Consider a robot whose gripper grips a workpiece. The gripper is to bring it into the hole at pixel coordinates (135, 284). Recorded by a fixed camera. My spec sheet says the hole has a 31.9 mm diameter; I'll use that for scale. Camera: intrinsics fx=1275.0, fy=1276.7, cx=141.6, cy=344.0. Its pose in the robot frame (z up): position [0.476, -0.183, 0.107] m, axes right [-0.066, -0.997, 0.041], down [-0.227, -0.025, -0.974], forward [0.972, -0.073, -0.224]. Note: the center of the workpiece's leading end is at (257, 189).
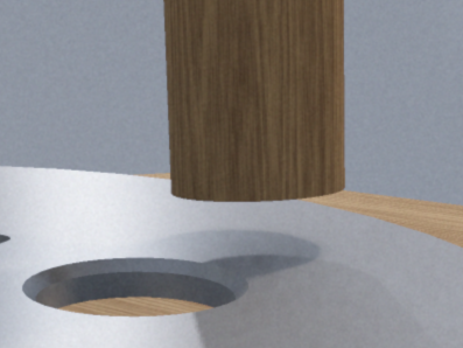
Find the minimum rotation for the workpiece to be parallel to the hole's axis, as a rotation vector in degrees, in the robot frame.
[2, -4, 0]
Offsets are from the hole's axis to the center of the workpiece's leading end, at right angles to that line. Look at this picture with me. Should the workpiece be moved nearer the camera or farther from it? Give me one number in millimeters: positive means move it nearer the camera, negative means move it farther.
+29 mm
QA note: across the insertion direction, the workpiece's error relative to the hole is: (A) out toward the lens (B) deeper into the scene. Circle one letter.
B
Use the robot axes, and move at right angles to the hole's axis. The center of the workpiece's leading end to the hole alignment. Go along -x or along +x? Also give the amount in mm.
-x, 27 mm
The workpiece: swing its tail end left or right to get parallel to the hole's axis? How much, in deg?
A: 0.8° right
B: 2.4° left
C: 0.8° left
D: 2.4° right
D
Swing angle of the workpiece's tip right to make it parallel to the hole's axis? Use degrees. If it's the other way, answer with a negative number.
-2.4
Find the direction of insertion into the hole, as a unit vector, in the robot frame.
[0.08, -0.05, -1.00]
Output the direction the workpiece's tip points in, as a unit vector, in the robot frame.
[0.01, -0.09, -1.00]
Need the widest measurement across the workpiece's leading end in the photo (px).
173 px
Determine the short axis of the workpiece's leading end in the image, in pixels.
22 px
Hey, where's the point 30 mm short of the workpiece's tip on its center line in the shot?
(253, 15)
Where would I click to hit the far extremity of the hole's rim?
(140, 260)
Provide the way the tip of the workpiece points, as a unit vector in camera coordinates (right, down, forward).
[0.04, 0.97, 0.24]
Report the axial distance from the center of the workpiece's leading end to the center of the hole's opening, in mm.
10 mm
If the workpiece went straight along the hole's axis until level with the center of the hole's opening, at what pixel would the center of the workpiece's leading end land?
(256, 242)
